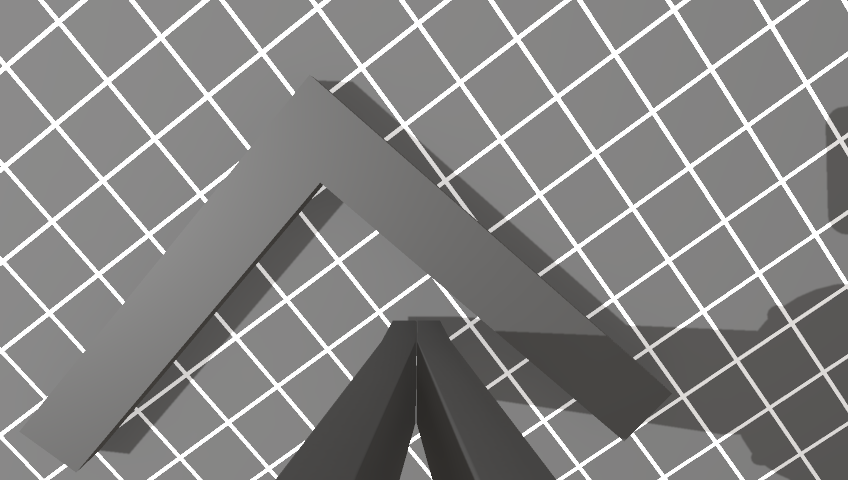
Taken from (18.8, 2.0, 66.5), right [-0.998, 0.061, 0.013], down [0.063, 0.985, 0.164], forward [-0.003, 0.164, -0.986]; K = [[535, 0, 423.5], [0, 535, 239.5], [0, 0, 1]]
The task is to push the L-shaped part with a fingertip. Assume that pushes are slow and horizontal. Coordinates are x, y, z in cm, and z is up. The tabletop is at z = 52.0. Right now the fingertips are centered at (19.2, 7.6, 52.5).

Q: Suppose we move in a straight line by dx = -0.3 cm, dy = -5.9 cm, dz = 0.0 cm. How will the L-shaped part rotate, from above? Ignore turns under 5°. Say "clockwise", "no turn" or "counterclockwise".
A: counterclockwise

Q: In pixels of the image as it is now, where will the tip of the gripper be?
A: (415, 139)

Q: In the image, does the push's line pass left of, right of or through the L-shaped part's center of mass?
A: Right of it

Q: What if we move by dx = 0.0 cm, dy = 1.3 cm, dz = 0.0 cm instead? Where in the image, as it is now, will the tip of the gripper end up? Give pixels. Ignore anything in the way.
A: (419, 403)

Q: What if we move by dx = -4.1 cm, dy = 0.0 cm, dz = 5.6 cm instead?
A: (652, 467)
